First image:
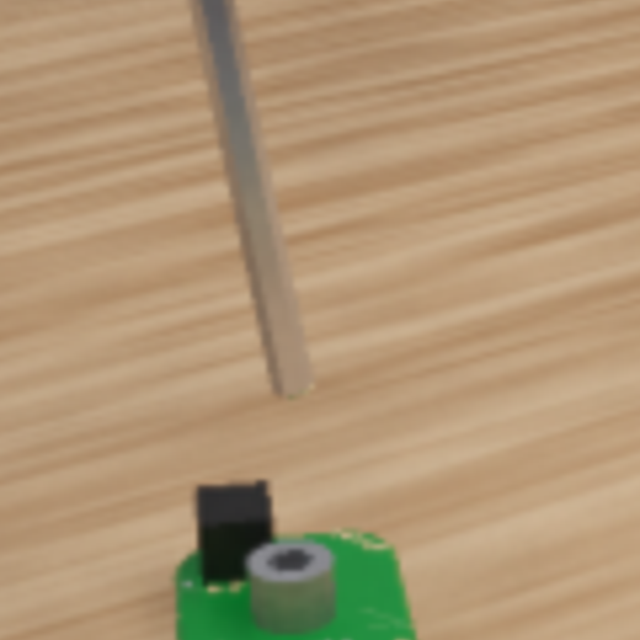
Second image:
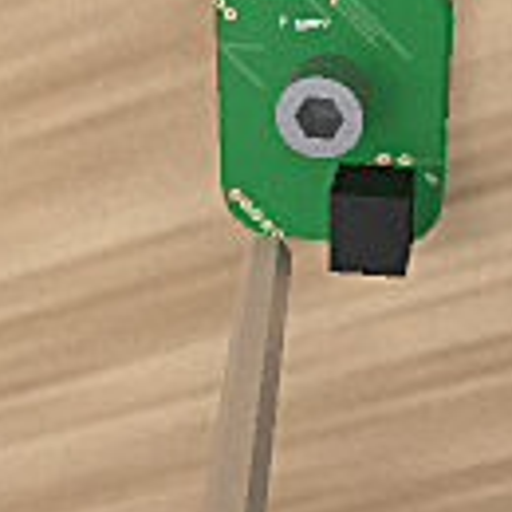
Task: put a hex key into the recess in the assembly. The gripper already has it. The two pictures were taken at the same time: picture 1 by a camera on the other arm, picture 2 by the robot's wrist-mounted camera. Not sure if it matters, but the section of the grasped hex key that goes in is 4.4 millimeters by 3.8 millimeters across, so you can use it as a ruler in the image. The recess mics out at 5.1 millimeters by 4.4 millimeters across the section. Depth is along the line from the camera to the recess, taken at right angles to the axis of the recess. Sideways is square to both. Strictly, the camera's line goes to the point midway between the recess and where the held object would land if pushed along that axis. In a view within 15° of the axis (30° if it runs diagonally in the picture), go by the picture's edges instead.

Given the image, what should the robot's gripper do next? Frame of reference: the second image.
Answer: Swing the hex key's back end 8 degrees left, pivoting on its leading end. Roll it 2 degrees clockwise, as seen from its back end. Move the hex key 6.5 mm towards the camera. Then slide it straight in.
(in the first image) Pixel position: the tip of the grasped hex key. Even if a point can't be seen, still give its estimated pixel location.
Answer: [294, 390]
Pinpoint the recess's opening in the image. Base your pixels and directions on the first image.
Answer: [290, 560]
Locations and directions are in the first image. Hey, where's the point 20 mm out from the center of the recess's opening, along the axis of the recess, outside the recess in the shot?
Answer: [276, 381]
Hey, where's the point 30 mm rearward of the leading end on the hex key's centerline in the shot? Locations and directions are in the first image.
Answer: [234, 106]
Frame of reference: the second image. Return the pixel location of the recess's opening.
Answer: [319, 118]
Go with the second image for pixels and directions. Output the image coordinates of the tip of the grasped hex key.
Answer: [268, 252]
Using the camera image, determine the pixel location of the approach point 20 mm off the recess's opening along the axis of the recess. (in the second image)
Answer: [280, 214]
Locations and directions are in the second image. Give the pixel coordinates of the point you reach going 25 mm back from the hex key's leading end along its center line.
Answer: [242, 444]
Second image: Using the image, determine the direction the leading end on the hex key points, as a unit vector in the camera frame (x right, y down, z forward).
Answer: [0.01, -0.53, 0.85]
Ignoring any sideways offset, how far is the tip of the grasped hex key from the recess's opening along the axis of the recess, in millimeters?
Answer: 16.0 mm
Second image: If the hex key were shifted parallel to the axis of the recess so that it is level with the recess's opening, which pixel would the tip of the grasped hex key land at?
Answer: [300, 173]
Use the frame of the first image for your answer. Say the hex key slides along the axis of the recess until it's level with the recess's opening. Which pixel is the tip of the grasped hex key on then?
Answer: [304, 530]
